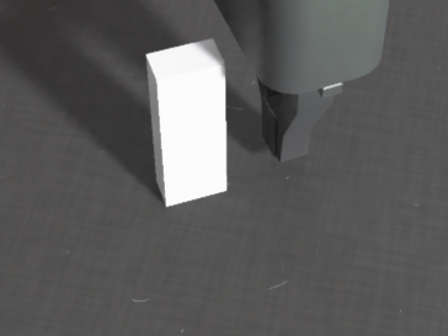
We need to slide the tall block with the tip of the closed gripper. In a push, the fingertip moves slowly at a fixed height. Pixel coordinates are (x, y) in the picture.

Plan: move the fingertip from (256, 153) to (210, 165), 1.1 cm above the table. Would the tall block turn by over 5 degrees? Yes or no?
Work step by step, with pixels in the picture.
In the picture, it goes mostly left.
The center of mass is at (188, 126). Projected to the push's height, it's at (190, 170).
The push's line passes through the center of mass.
Pushing left, through the center of mass, slides it with almost no turn.
Answer: No
